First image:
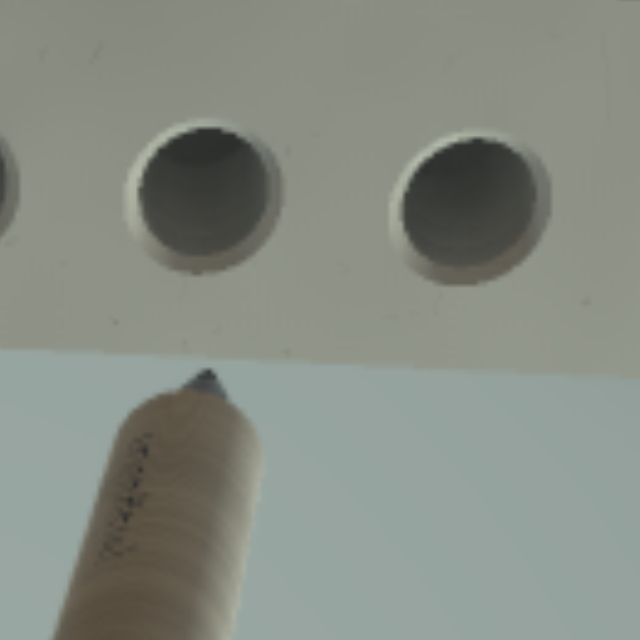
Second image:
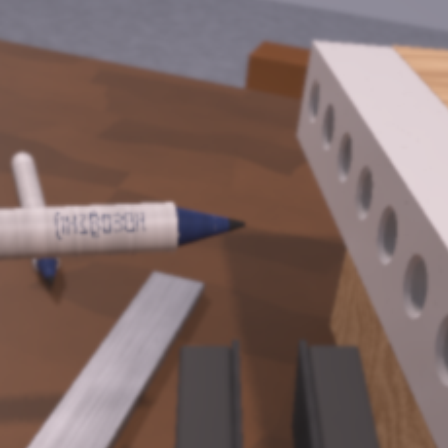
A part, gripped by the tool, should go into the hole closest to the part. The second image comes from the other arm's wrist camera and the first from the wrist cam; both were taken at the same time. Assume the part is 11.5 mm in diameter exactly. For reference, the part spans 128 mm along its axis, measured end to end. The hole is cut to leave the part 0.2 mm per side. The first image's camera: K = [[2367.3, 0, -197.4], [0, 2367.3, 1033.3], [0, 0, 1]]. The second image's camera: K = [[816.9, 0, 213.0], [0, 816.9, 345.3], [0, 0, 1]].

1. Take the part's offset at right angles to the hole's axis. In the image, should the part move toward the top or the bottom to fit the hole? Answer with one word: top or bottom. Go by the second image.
bottom
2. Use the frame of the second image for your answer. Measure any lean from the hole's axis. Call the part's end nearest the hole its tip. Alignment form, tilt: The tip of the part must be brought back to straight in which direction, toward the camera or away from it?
The tip must be brought back 5° toward the camera.
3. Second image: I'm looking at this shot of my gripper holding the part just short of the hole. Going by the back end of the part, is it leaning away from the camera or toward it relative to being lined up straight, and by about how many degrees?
Toward the camera, 5°
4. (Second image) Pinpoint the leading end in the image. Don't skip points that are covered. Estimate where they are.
(244, 224)
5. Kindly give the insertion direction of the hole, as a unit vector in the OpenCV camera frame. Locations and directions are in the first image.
[0.11, -0.64, 0.76]
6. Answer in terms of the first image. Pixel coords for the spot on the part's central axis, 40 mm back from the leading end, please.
(152, 598)
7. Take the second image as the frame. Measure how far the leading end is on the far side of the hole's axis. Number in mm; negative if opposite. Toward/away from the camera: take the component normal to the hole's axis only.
-0.5
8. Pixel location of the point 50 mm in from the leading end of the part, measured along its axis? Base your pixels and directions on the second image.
(33, 233)
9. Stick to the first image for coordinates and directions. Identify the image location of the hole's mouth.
(203, 198)
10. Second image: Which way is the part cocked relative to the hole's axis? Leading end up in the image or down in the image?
Up
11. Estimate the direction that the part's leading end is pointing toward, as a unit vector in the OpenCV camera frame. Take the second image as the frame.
[0.98, -0.07, 0.20]
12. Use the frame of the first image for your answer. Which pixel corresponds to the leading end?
(208, 375)
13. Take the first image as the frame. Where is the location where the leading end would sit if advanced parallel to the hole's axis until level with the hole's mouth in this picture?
(201, 209)
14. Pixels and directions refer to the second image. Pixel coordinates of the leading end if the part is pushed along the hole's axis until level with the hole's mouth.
(387, 231)
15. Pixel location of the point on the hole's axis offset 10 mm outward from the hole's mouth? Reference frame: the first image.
(205, 240)
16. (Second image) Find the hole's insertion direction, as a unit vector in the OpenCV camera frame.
[0.99, 0.03, 0.13]
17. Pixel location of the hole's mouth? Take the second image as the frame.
(386, 235)
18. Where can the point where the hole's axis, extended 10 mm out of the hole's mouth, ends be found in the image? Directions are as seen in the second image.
(347, 233)
